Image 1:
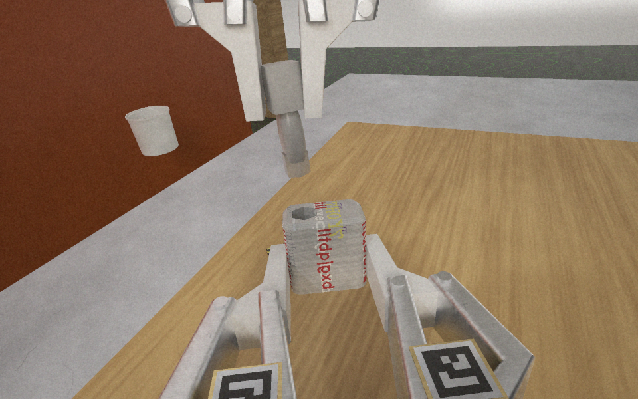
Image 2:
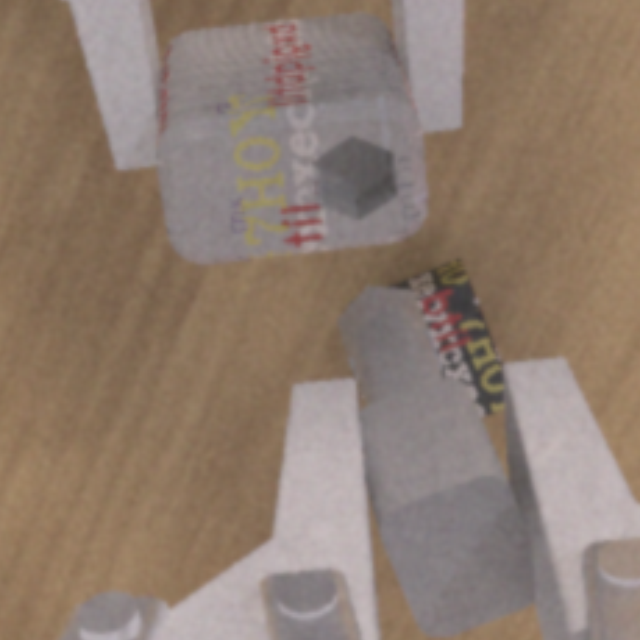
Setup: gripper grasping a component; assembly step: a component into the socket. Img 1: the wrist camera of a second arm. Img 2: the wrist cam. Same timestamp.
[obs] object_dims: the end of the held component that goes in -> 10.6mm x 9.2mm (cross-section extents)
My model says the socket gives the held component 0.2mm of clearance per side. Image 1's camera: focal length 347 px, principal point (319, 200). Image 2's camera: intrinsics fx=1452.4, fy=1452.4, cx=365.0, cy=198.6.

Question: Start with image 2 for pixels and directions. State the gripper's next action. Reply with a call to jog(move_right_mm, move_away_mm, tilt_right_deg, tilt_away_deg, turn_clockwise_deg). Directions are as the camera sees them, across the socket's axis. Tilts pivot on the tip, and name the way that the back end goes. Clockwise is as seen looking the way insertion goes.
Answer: jog(0.4, -12.5, -4, 0, 14)
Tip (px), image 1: (298, 172)
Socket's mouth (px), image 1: (304, 213)
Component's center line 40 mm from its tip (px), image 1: (278, 67)
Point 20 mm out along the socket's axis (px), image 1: (299, 164)
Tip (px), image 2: (381, 321)
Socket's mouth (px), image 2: (355, 178)
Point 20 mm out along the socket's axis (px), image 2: (372, 261)
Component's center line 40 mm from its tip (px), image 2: (460, 549)
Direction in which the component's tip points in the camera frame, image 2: [-0.17, -0.43, 0.89]
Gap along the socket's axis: 12 mm
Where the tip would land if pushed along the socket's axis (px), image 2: (371, 270)
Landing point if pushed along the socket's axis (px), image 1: (301, 199)
